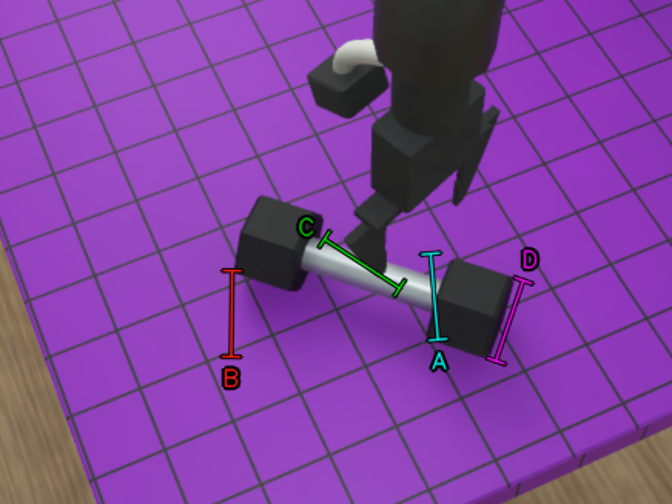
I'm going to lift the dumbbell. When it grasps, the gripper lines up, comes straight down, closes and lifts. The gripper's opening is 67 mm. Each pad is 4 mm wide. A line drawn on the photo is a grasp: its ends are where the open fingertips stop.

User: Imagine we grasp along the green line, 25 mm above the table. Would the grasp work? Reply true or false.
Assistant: false
